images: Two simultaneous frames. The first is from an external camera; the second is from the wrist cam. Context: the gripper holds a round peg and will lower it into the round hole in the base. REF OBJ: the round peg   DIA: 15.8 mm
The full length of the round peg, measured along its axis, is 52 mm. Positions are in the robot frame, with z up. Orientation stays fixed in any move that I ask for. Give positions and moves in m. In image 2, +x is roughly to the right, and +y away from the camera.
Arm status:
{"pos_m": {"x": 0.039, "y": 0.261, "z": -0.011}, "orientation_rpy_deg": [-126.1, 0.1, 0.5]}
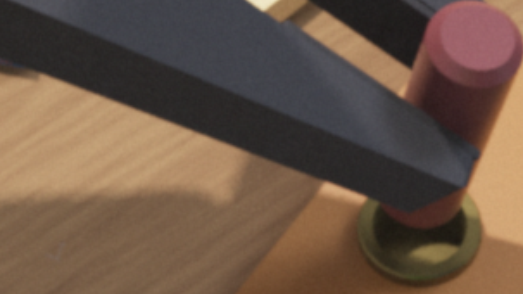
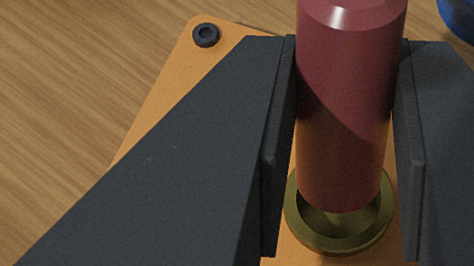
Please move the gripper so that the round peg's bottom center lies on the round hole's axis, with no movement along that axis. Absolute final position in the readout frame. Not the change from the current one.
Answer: {"x": 0.039, "y": 0.262, "z": -0.011}
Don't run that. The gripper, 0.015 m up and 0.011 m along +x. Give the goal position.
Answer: {"x": 0.050, "y": 0.261, "z": 0.004}
